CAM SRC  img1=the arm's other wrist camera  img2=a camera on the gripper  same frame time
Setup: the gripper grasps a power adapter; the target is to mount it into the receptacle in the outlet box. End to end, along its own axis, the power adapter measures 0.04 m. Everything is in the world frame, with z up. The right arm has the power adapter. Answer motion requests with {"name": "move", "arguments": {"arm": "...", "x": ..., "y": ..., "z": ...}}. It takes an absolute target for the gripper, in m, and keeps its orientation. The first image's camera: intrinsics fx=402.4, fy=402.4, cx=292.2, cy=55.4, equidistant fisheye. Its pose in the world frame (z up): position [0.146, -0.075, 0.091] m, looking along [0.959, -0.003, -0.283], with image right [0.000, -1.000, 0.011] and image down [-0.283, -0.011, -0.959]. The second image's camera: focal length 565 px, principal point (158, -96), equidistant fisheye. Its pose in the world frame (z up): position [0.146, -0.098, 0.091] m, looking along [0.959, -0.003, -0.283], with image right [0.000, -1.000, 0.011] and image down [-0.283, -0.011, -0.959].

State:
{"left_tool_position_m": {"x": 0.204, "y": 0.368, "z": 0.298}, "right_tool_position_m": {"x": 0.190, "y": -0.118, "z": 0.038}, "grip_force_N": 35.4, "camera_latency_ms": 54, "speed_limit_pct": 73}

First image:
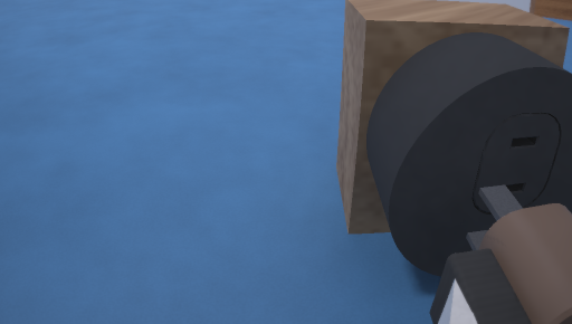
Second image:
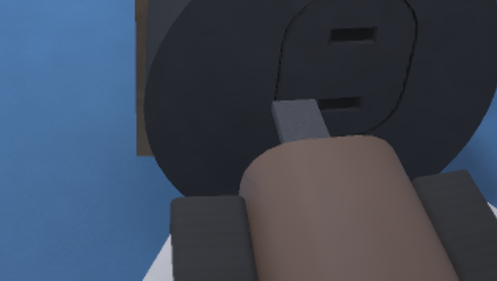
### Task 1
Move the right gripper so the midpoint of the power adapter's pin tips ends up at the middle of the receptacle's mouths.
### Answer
{"name": "move", "arguments": {"arm": "right", "x": 0.195, "y": -0.127, "z": 0.046}}
